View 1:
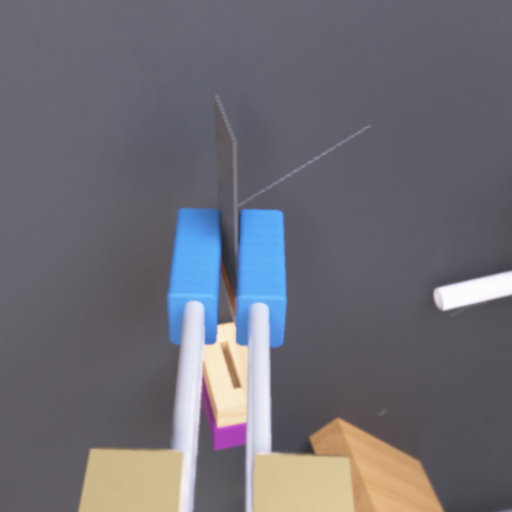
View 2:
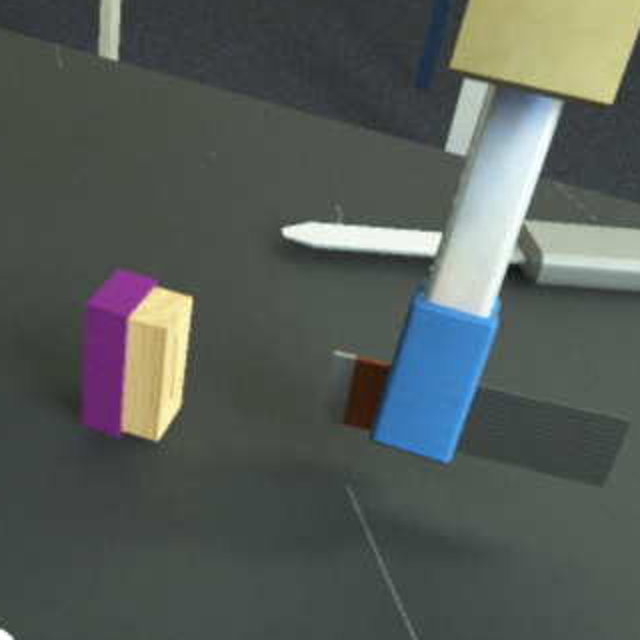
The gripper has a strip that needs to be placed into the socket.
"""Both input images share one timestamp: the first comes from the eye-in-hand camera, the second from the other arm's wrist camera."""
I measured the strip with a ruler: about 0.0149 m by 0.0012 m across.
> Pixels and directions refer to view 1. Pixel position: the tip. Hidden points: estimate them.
[229, 301]

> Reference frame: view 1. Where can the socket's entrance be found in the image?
[229, 363]

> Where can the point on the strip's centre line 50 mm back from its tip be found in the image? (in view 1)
[225, 124]

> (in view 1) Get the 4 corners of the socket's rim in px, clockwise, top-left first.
[219, 340], [226, 339], [241, 386], [233, 388]

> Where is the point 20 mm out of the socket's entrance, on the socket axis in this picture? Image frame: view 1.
[230, 311]

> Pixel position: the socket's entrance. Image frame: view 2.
[174, 370]

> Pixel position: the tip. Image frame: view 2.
[328, 385]

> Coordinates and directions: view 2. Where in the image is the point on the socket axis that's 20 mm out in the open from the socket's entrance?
[271, 399]

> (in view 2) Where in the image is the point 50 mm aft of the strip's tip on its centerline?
[606, 451]

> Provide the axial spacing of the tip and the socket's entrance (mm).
30 mm

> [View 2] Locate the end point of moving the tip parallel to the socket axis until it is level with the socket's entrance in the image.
[180, 342]

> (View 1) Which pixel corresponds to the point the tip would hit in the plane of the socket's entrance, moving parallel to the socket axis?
[228, 381]

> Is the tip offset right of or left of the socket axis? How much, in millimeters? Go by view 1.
0 mm

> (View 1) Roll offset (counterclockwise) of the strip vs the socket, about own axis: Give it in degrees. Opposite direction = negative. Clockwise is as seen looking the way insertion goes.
0

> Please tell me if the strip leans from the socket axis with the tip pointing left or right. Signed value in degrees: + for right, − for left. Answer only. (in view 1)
2

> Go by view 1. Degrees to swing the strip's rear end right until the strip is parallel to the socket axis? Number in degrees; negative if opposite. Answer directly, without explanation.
2

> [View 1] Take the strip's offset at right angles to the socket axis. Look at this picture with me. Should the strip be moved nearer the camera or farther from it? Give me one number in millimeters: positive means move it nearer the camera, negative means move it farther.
-6 mm

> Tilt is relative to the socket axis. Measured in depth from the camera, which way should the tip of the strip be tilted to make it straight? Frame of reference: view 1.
Toward the camera

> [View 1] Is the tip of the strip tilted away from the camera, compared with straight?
Yes

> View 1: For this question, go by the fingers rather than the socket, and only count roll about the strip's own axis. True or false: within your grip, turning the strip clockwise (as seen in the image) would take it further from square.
False

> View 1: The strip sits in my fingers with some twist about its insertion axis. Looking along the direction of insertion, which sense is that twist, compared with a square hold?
Counterclockwise

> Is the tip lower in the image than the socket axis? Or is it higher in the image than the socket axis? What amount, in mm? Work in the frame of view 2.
higher, 6 mm

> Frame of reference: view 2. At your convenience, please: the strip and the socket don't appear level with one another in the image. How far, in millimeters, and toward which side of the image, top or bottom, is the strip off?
Toward the top, 6 mm
